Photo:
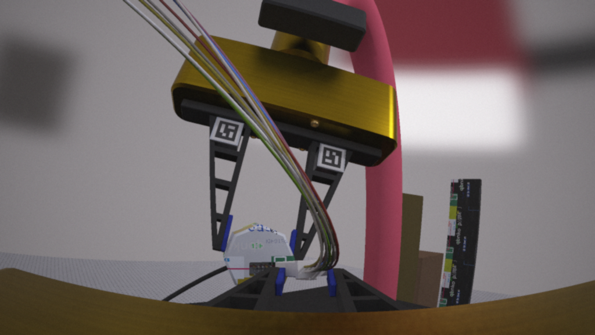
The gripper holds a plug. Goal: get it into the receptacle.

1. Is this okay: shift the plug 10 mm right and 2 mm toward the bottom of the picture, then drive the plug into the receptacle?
No. That move goes the wrong way. Swing the plug's tail end 18 deg left and 8 deg toward the bottom of the picture, pivoting on its tip. Shift the plug 10 mm left and 2 mm toward the bottom of the picture. Then push it straight in.
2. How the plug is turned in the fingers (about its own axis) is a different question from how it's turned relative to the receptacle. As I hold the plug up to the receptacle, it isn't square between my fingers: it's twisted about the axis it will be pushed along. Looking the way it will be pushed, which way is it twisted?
Counterclockwise
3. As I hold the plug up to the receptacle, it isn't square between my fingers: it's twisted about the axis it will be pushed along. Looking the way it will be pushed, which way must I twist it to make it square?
Clockwise
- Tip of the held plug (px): (287, 268)
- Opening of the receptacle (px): (263, 269)
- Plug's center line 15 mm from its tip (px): (305, 268)
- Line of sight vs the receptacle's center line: 13 deg
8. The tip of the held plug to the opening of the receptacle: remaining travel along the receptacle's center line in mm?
Unclear from nearly end-on: about 7 to 24 mm. A look from the side would settle it.
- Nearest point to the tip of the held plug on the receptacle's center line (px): (266, 273)
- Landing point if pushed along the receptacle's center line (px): (283, 264)
